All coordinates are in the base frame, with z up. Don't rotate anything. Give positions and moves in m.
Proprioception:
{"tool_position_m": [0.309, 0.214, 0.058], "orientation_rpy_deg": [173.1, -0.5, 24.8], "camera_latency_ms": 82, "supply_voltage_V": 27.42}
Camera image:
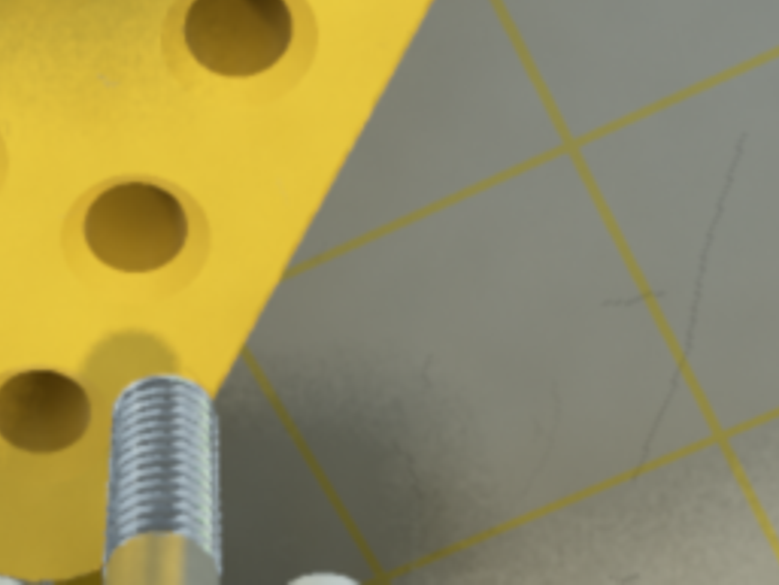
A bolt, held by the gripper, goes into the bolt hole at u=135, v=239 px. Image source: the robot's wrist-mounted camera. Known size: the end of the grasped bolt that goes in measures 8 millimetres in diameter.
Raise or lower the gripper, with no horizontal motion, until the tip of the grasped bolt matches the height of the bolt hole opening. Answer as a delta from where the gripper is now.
[0.000, 0.000, -0.013]

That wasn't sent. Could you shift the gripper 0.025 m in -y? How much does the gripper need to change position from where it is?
[0.000, -0.025, 0.000]
